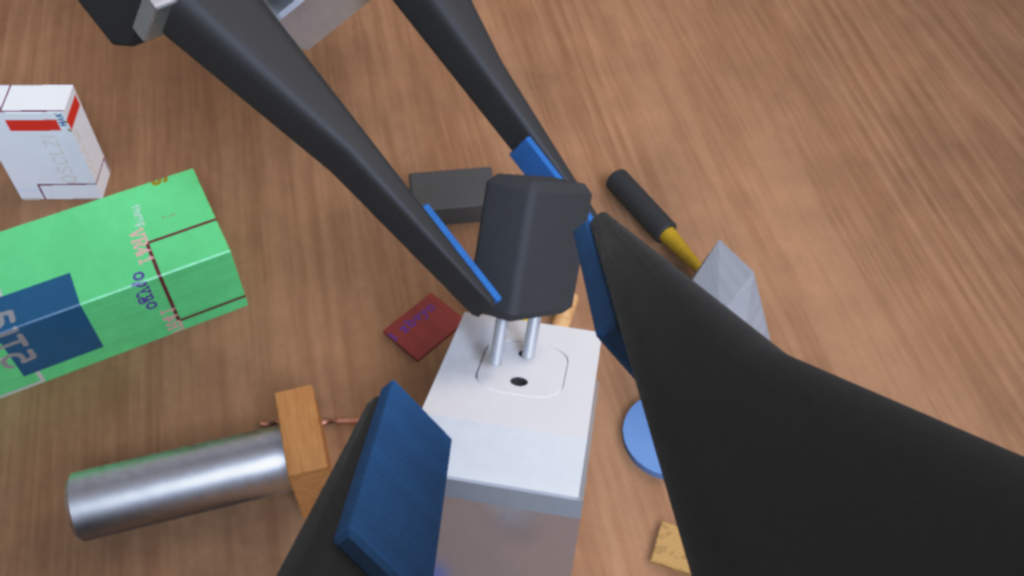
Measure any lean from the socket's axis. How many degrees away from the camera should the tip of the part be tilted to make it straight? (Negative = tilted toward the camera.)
15°
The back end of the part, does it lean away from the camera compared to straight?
Yes
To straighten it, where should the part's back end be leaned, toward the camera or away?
It should be leaned toward the camera.
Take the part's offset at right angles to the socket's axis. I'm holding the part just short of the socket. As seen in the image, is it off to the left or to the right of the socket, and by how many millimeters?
To the left, 3.9 mm
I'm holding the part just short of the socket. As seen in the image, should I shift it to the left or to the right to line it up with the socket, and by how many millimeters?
To the right, 3.9 mm
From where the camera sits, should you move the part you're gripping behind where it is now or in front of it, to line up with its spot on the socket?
Behind
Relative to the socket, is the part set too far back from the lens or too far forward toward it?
Too far forward toward the lens, 2.0 mm.
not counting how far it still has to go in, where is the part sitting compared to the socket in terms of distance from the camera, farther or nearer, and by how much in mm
nearer, 2.0 mm
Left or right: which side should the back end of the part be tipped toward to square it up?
Left
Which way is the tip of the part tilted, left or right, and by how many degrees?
Left, 3 degrees
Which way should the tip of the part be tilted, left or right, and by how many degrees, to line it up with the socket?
Right, 3 degrees
